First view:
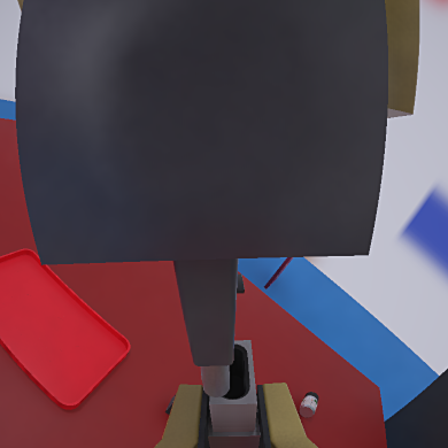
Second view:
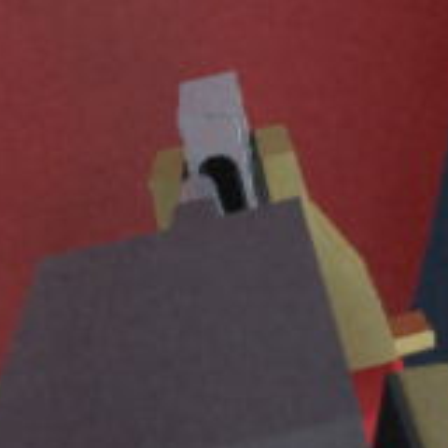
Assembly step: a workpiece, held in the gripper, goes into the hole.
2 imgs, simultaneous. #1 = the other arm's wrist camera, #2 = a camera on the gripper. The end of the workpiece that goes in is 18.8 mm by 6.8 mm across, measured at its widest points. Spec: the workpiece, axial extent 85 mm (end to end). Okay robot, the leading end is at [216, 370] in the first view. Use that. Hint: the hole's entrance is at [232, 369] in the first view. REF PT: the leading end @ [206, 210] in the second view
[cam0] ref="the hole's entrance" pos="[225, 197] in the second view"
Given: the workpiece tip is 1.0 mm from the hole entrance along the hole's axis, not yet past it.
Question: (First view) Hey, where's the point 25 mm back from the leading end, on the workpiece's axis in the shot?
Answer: [210, 294]

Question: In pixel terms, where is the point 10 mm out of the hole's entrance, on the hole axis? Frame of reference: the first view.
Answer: [231, 343]

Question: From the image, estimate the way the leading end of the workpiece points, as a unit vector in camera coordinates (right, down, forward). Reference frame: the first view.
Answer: [-0.01, 0.89, 0.45]

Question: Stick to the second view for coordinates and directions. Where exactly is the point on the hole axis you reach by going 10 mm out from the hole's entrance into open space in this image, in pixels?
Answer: [227, 222]

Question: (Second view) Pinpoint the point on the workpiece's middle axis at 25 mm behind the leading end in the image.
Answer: [209, 279]

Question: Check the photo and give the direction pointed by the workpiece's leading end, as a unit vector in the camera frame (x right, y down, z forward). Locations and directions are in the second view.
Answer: [-0.04, -0.34, 0.94]

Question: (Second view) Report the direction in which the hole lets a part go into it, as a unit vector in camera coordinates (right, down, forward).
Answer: [-0.04, -0.34, 0.94]

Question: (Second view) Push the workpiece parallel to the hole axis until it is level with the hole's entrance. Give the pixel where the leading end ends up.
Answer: [206, 207]

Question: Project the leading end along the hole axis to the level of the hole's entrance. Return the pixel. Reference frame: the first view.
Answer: [216, 373]

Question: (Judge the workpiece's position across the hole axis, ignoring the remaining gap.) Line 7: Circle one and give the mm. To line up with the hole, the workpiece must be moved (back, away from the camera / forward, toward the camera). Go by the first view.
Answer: Back, away from the camera, 1.3 mm

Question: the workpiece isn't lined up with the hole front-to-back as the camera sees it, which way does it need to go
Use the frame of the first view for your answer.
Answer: back, away from the camera

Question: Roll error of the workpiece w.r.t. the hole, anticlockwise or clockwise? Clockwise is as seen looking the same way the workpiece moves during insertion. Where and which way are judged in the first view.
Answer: anticlockwise

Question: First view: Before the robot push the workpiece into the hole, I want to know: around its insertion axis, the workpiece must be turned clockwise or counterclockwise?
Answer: Clockwise

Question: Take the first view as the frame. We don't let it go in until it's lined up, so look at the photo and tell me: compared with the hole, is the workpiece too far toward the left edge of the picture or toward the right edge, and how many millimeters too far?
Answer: Toward the left edge, 4.4 mm

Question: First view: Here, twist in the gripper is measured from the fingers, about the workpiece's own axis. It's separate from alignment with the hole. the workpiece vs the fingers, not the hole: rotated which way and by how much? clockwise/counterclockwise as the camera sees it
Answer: counterclockwise, 14°

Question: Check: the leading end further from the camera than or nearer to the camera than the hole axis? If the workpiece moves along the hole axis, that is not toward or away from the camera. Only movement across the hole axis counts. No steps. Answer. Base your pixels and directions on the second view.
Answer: further

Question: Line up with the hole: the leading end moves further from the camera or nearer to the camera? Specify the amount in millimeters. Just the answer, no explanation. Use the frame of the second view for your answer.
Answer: 2.2 mm nearer
